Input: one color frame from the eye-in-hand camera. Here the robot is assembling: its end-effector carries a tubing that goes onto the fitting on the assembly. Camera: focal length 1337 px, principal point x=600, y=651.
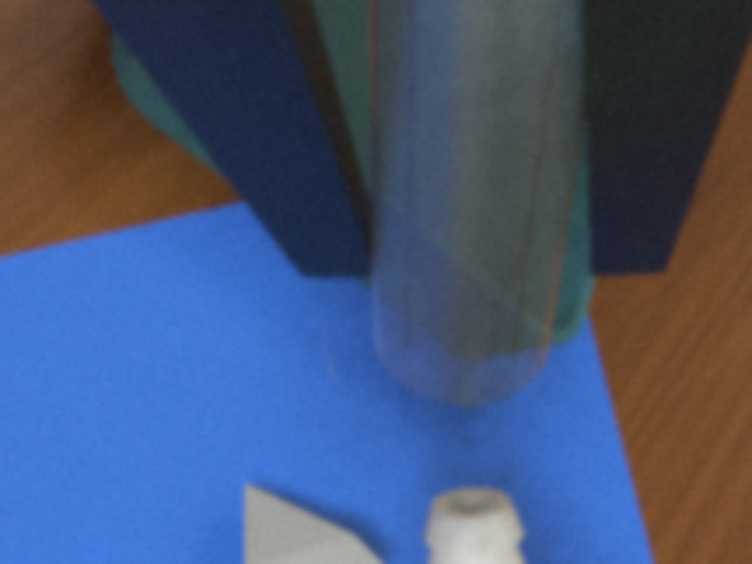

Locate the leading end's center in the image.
x=461, y=337

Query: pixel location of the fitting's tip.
x=471, y=502

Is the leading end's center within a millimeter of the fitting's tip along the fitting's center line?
No

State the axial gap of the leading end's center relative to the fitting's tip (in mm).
15.6 mm

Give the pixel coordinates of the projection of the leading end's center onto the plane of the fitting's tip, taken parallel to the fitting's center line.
x=472, y=502

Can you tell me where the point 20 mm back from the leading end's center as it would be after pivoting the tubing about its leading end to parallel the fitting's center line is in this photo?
x=446, y=91

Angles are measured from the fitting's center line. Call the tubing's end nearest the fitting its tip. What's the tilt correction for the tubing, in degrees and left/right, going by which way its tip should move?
5.1° right

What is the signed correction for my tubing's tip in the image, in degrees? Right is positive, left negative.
5.1°

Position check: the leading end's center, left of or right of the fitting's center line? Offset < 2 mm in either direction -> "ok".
ok

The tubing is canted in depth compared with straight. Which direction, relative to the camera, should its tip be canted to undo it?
Toward the camera

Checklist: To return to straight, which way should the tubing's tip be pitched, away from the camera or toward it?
The tip should be pitched 34.4° toward the camera.
